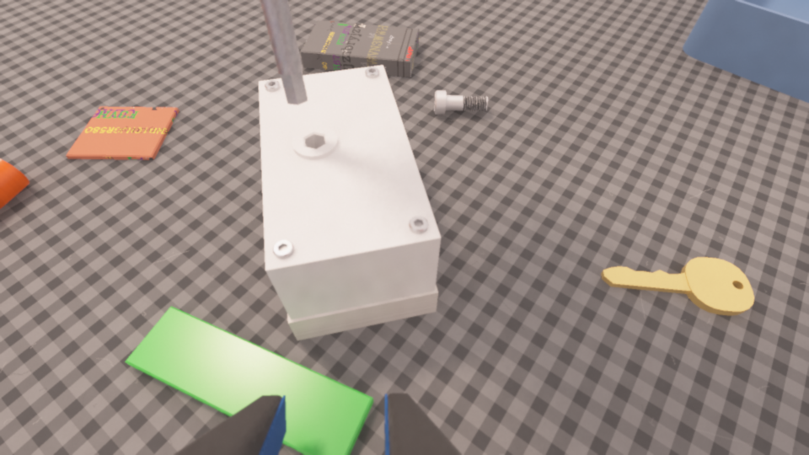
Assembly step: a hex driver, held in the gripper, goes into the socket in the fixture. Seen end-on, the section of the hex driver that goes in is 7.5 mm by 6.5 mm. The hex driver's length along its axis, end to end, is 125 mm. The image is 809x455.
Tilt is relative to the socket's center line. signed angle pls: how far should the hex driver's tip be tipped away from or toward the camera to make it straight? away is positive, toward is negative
+11°

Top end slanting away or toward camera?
away

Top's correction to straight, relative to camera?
11° toward the camera.

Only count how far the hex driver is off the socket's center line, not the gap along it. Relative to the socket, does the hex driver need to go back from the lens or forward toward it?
Forward toward the lens, 2.9 mm.

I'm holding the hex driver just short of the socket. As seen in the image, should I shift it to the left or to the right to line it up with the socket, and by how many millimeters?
To the right, 2.5 mm

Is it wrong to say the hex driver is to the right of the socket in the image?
Yes

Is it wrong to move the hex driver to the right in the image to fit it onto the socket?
No
